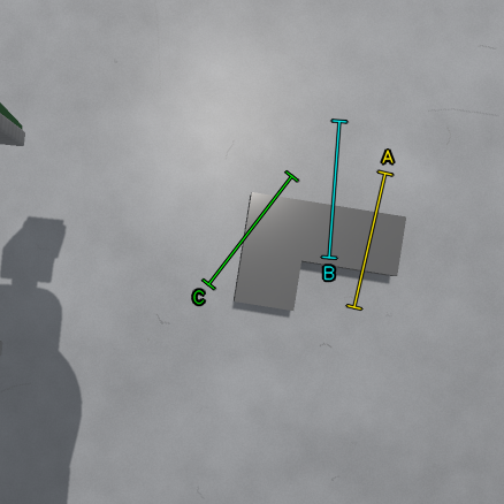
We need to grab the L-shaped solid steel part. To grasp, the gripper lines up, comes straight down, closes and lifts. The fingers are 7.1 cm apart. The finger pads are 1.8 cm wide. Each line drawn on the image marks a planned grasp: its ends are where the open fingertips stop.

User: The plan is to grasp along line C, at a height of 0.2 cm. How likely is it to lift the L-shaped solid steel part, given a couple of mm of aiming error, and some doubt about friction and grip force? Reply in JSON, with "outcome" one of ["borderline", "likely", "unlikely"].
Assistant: {"outcome": "unlikely"}
